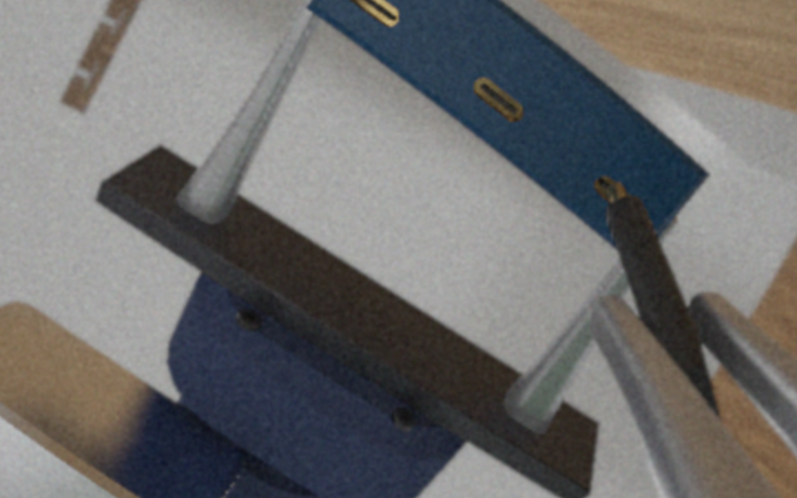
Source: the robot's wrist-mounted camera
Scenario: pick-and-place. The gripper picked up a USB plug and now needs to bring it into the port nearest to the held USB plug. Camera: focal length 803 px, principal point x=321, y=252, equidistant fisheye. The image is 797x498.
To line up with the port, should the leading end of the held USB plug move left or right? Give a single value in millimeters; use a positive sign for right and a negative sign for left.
2

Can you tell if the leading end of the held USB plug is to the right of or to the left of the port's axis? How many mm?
2 mm left

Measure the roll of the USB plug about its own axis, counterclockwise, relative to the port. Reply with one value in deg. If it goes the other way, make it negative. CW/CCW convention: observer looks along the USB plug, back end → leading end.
-29

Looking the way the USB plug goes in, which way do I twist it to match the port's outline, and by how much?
Counterclockwise, 29°

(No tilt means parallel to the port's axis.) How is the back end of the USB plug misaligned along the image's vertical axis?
Tilted down

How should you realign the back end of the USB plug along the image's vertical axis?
Tilt it up

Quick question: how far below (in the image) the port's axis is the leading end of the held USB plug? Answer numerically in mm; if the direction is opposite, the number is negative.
-1

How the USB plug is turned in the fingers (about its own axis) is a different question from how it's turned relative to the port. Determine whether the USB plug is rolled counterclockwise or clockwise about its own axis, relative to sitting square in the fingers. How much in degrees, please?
26° counterclockwise

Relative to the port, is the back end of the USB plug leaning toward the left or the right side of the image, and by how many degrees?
Toward the right side, 4 degrees

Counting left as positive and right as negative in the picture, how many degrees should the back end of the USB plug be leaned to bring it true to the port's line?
4°

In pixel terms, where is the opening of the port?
x=618, y=197

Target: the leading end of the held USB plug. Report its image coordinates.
x=622, y=207

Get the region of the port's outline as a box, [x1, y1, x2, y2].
[594, 176, 641, 219]

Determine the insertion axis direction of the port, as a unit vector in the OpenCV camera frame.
[0.22, -0.26, 0.94]

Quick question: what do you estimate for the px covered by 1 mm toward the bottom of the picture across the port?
6.4

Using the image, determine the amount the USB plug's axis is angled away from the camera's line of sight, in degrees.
29

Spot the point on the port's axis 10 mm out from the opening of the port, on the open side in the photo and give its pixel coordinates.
x=628, y=211

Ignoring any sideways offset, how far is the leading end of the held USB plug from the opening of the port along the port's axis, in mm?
Unclear when looking along the axis: probably 5 to 18 mm. A side view would help.

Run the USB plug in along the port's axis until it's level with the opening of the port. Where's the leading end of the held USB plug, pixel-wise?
x=609, y=189
